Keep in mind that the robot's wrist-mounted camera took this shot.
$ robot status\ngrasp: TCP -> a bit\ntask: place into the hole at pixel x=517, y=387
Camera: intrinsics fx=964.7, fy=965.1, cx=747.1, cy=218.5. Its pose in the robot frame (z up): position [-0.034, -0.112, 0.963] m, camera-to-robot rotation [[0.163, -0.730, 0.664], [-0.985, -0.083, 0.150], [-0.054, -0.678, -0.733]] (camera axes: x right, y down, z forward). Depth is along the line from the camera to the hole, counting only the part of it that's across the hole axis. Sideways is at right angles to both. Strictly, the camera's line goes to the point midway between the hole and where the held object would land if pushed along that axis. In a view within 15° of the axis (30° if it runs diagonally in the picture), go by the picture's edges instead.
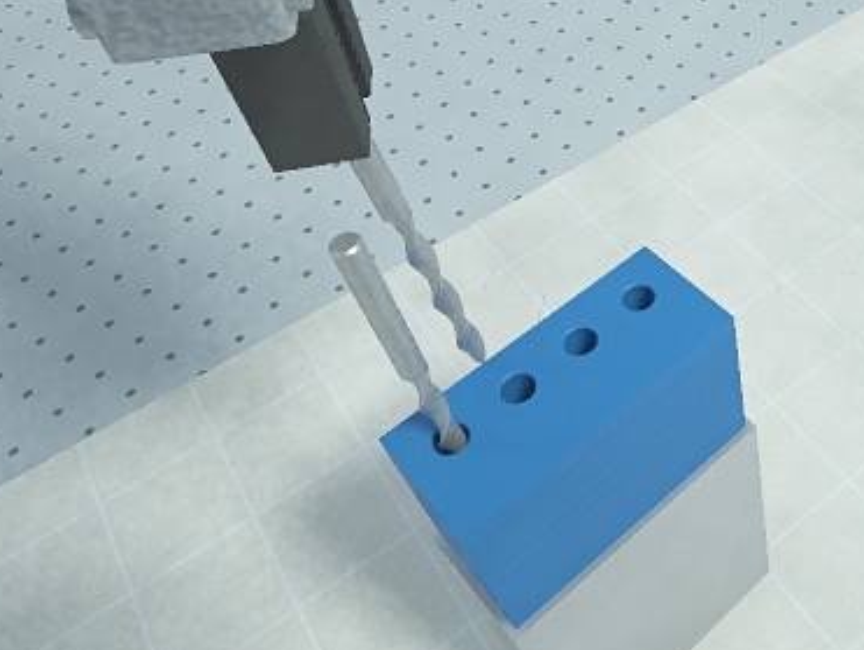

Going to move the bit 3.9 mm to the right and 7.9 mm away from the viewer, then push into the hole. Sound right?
Not yet. That move goes the wrong way. Tilt the bit's tail end 3 degrees to the right and 3 degrees toward the viewer, pivoting on its lower end. Shift the bit 3.9 mm to the right and 7.9 mm toward the viewer. Then guide it straight in.
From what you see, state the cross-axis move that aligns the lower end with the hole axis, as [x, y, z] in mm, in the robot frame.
[-3.8, -7.9, 0.0]
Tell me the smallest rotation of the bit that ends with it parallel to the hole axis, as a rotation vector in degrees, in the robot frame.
[5, 0, 0]
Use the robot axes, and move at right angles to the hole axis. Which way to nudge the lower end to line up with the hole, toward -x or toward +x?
-x
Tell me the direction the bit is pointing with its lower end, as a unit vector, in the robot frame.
[0.00, -0.08, -1.00]
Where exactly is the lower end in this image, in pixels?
(477, 356)
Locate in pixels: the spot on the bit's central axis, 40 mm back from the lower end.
(381, 186)
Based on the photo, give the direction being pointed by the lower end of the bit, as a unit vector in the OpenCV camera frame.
[0.13, 0.69, 0.72]
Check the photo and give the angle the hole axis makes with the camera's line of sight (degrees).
36 degrees
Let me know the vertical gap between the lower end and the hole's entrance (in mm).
2.1 mm
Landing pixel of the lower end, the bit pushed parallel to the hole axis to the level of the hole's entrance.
(480, 363)
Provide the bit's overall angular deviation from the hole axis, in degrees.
5 degrees
